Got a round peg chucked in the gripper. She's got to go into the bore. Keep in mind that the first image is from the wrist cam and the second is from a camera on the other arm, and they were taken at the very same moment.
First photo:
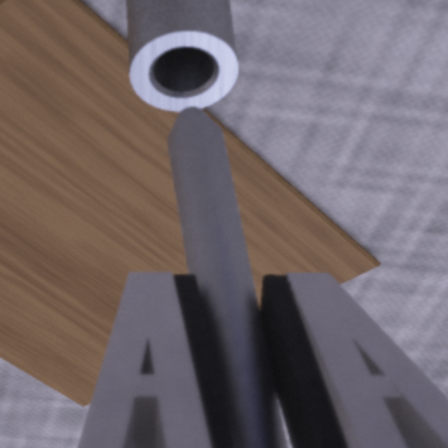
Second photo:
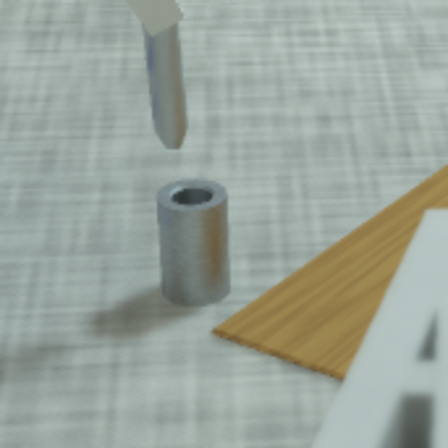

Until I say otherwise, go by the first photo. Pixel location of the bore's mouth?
(183, 72)

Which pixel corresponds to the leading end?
(191, 116)

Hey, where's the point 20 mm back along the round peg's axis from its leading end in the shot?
(216, 256)

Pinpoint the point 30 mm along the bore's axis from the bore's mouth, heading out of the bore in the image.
(202, 280)

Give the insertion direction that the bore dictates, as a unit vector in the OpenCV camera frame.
[-0.01, -0.79, 0.61]

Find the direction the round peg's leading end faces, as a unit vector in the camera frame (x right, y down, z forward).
[-0.07, -0.77, 0.64]

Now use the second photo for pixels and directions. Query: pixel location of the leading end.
(173, 146)

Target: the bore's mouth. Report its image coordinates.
(191, 194)

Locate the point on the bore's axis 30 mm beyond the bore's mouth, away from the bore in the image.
(183, 36)

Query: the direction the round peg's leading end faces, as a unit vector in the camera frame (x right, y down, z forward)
[0.02, 0.90, 0.43]

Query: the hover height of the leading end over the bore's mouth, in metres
0.0098

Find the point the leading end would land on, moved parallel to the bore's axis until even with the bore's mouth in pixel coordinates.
(176, 196)

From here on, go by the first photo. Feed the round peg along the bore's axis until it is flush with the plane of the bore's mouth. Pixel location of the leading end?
(185, 54)

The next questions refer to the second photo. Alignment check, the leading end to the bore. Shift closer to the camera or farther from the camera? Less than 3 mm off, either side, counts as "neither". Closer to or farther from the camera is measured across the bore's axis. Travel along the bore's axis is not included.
neither

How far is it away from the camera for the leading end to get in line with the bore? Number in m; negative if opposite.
0.0004

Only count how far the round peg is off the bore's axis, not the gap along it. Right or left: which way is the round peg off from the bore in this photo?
It's off to the left.

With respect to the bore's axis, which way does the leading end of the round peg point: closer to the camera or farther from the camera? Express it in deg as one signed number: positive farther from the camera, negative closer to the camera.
-3

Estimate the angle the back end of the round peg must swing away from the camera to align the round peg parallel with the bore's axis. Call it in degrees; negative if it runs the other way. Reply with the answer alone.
-3

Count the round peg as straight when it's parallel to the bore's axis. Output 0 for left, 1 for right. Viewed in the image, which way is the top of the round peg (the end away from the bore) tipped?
0

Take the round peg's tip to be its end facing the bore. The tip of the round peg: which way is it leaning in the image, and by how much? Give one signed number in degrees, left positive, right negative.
-3°
